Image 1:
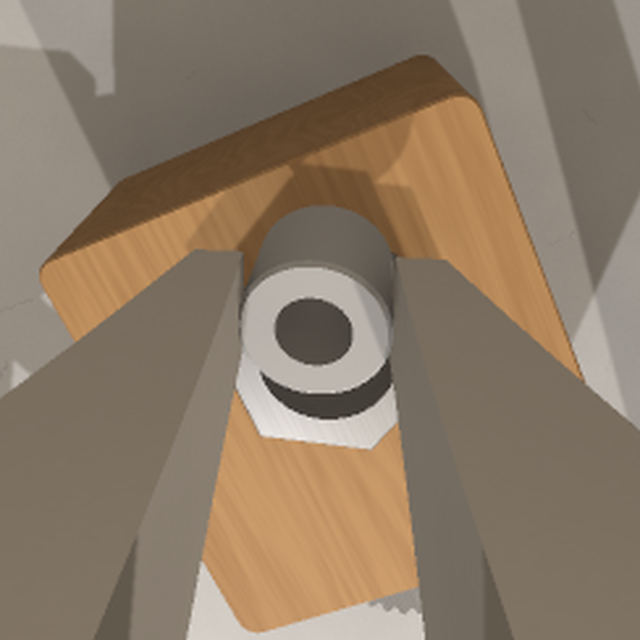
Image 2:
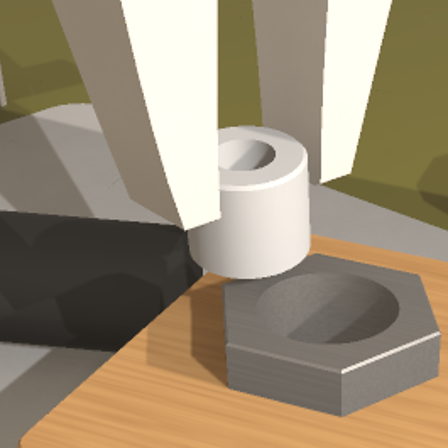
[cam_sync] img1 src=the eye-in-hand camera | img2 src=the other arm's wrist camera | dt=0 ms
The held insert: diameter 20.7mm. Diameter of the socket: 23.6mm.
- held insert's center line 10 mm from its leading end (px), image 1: (318, 302)
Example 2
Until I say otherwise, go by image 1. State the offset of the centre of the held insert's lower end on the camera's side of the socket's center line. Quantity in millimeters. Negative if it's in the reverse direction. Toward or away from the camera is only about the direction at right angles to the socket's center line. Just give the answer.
19.2
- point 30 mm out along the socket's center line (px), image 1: (327, 497)
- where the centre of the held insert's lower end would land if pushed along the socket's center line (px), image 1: (325, 254)
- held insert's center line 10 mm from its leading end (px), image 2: (246, 193)
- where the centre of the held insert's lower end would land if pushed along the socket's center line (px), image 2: (251, 266)
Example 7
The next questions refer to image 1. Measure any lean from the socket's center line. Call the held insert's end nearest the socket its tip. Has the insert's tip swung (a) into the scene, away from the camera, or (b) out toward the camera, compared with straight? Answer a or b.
b
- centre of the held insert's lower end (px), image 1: (325, 266)
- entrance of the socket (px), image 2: (328, 306)
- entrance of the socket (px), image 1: (327, 359)
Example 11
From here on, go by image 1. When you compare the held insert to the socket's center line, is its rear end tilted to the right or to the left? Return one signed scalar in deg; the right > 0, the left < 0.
-5.1
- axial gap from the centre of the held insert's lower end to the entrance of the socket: 4.3 mm
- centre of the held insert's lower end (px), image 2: (250, 244)
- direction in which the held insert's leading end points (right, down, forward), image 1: [0.14, -0.34, 0.93]
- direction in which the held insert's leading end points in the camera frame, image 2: [-0.02, 0.75, 0.66]
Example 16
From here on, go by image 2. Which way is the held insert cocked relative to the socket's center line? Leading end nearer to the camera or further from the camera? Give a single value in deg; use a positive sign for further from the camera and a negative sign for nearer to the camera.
6.6
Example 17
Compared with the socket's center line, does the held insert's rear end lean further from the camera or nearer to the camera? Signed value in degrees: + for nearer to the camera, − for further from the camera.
6.6
